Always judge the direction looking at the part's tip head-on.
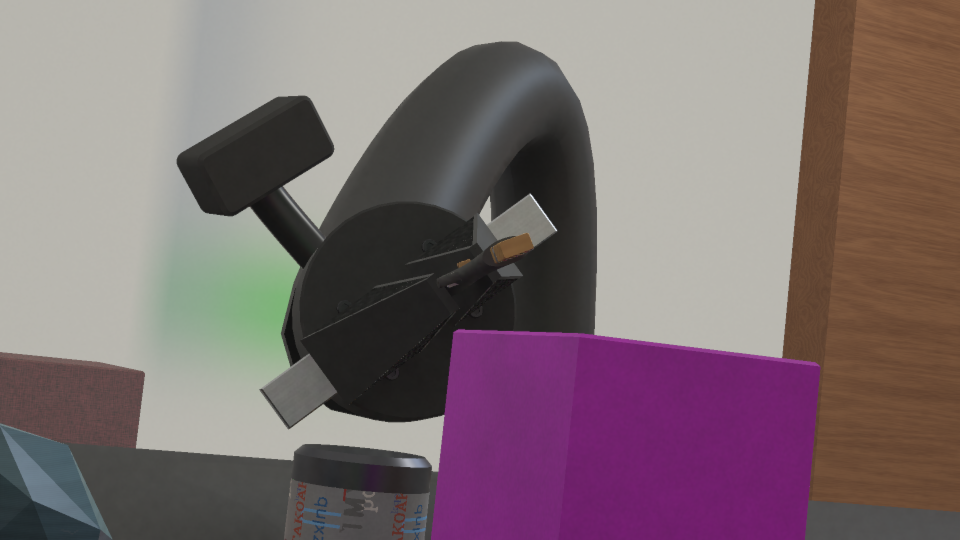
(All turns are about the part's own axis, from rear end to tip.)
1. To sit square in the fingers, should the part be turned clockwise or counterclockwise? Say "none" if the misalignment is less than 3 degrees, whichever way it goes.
Counterclockwise
